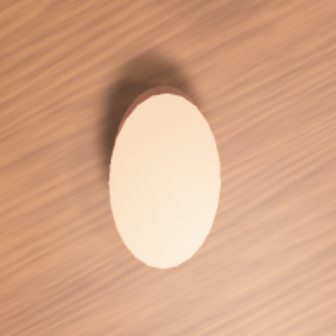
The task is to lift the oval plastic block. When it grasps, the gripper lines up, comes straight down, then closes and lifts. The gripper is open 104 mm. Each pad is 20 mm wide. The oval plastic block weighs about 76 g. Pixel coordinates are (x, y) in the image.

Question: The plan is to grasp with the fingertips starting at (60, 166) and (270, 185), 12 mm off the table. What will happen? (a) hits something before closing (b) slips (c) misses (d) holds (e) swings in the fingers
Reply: d
